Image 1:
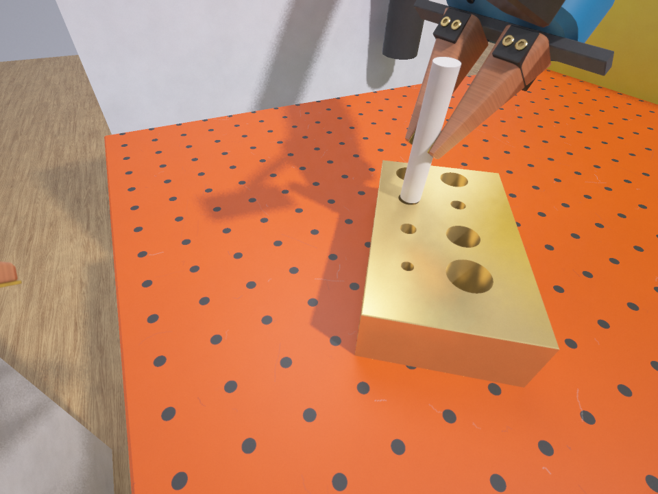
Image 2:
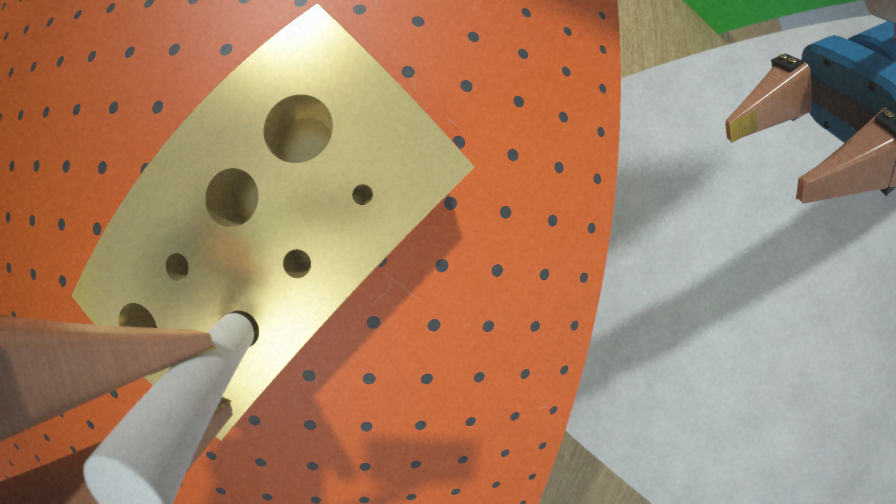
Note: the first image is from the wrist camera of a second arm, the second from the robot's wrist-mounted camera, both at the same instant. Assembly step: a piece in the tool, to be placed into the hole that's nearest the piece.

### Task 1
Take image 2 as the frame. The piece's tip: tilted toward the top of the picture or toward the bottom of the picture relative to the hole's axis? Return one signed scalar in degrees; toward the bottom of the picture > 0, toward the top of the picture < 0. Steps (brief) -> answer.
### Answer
Tip at (235, 332)
50 mm back along its center line: (198, 381)
If it were straight, that would be at (194, 392)
The difference has a component of 11.1 px toward the top of the picture
At about 3.25 px/mm, that's 11.1 / 3.25 = 3.4 mm
Its back end leans asin(3.4 / 50) = 4° that way, so its tip points toward the bottom of the picture
So: 4

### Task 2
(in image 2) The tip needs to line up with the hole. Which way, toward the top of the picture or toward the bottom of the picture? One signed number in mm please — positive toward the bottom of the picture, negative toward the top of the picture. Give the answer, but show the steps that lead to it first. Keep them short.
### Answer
Tip at (235, 332), hole at (240, 329)
Gap along the axis ≈ 0.7 mm
Pushed straight in, it lands at (236, 331)
Its miss has a component of 1.8 px toward the bottom of the picture
Scale that way ≈ 2.32 px/mm
Offset = 1.8 / 2.32 = 0.8 mm
So: -0.8

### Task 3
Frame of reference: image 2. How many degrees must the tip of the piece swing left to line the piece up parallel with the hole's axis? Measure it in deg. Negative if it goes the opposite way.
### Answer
-2
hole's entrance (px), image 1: (408, 198)
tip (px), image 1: (410, 196)
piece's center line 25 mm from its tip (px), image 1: (417, 170)
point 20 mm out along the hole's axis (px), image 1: (414, 176)
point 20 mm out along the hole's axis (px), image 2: (227, 348)
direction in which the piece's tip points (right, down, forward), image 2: [-0.36, -0.05, 0.93]
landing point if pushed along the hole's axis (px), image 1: (410, 197)
